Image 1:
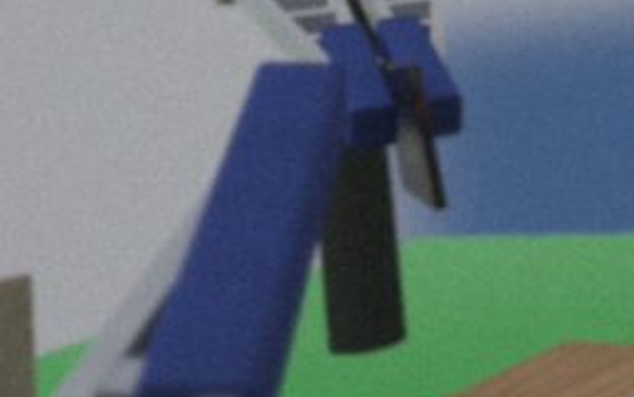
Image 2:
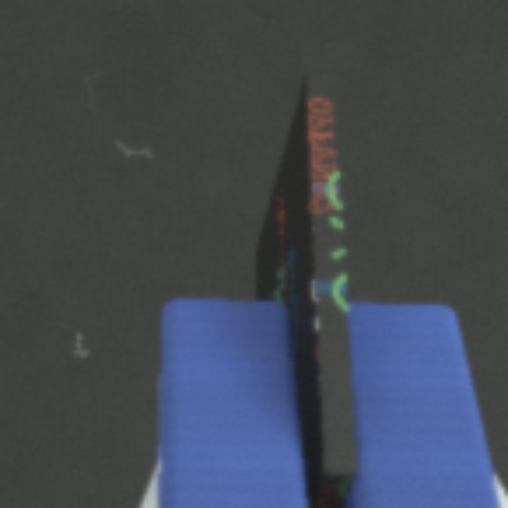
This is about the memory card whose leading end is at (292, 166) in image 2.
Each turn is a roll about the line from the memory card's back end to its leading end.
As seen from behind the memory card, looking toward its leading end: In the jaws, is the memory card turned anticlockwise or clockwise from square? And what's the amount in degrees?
clockwise, 6 degrees
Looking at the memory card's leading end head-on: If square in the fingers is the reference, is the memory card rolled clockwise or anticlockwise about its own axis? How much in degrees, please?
anticlockwise, 6 degrees
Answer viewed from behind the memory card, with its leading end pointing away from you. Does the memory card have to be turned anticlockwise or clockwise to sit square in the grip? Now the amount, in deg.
anticlockwise, 6 degrees
